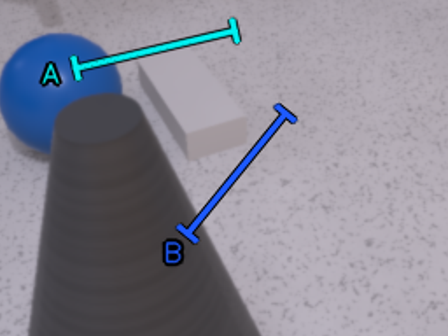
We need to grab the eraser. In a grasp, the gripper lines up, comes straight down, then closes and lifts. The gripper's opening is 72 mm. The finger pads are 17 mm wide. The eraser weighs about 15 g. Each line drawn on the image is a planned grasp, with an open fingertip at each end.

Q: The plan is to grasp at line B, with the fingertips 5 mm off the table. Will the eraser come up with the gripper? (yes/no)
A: no
